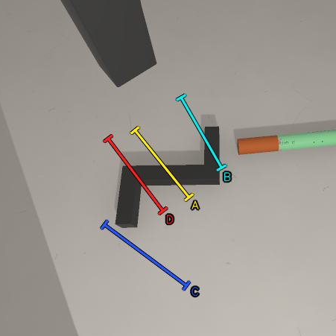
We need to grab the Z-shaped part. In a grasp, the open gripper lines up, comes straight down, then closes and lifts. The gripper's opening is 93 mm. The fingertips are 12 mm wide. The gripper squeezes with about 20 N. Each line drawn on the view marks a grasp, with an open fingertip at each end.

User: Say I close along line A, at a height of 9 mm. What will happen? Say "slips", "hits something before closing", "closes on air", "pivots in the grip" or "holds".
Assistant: holds
